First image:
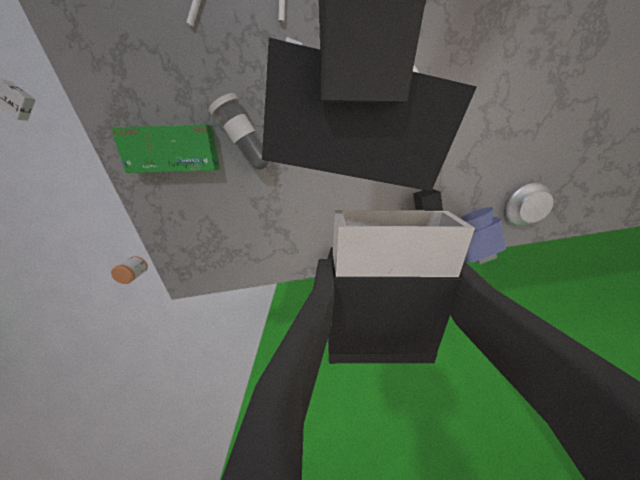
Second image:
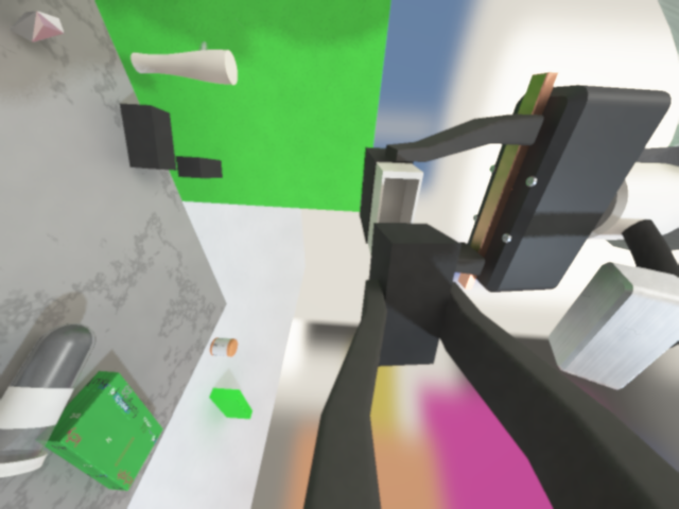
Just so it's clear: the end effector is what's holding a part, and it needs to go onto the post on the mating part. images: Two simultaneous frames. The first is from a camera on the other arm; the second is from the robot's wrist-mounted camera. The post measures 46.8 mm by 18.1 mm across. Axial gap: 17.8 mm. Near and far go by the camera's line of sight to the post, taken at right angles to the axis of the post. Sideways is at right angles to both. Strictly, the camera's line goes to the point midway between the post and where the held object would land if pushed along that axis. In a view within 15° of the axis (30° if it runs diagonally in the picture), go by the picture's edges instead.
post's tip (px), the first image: [398, 218]
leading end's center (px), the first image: [345, 167]
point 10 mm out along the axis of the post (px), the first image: [403, 191]
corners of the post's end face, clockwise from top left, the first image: [334, 209], [447, 210], [474, 227], [338, 226]
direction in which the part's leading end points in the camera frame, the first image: [-0.18, 0.85, 0.49]
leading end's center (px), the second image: [393, 276]
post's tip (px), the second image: [395, 220]
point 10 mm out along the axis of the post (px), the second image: [399, 229]
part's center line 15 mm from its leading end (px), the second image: [403, 293]
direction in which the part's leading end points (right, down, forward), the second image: [-0.09, -0.37, 0.93]
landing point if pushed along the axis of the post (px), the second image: [386, 257]
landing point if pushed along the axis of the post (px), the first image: [342, 216]
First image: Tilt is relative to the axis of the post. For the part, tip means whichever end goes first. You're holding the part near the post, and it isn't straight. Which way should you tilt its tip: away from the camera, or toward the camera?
toward
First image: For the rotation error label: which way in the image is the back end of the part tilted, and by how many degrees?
Right, 10°
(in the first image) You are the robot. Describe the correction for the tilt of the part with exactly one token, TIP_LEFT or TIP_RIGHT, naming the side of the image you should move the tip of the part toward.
TIP_RIGHT
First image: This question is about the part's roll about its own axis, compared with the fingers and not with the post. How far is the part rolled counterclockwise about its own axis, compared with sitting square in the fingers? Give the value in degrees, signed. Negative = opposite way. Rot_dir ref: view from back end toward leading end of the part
0
